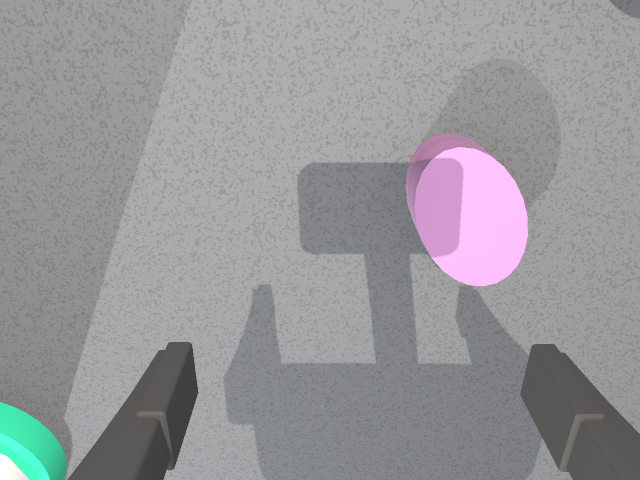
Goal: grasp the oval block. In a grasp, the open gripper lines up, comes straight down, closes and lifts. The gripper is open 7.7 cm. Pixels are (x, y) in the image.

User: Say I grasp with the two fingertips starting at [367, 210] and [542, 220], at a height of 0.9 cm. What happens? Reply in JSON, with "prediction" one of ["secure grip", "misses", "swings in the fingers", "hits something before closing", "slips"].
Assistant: {"prediction": "secure grip"}
